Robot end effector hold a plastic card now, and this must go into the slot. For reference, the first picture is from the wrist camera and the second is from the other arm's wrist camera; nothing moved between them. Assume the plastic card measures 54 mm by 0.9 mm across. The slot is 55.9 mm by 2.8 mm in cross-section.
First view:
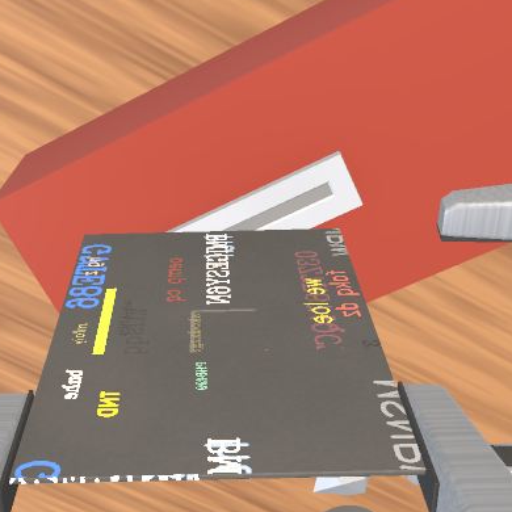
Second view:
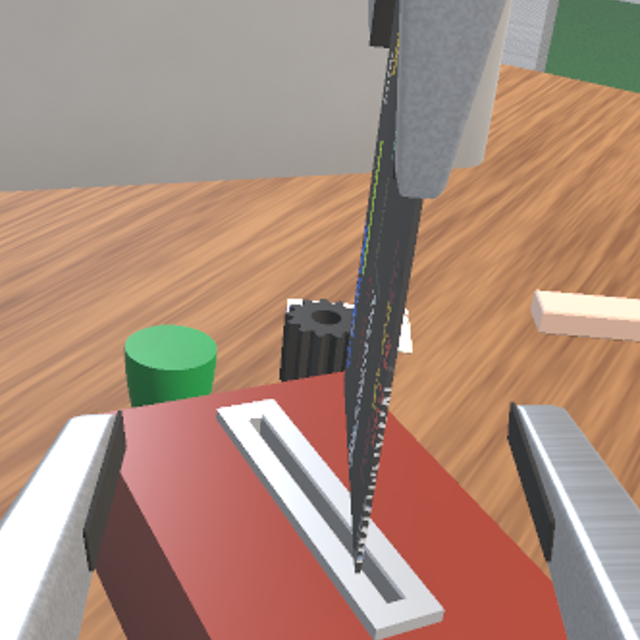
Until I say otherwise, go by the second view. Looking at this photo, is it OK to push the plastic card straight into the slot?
Not yet. Tilt the plastic card's rear end 3 deg farther from the camera, pivoting on its tip. Turn it 26 deg counterclockwise, as seen from its rear end. Shift the plastic card 5.2 mm left and 0.7 mm closer to the camera. Then slide it straight in.
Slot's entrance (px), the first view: [214, 242]
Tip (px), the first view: [211, 232]
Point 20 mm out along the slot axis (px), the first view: [210, 280]
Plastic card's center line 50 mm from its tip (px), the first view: [214, 345]
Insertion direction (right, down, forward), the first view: [0.04, -0.49, 0.87]
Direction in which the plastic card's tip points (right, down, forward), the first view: [0.00, -0.49, 0.87]
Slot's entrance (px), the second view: [317, 497]
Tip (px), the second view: [350, 466]
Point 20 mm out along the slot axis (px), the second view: [328, 403]
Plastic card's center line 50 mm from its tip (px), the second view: [390, 205]
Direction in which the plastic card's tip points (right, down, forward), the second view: [-0.10, 0.83, 0.55]
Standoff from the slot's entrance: 7.3 mm
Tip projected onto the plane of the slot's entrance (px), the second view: [346, 499]
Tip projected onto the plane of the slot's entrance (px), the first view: [212, 220]
